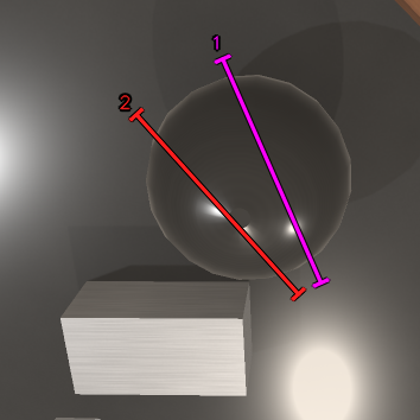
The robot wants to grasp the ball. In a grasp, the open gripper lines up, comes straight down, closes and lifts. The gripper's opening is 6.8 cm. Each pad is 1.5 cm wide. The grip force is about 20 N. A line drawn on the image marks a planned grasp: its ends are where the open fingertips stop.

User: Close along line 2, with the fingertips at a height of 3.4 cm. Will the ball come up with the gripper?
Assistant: Yes
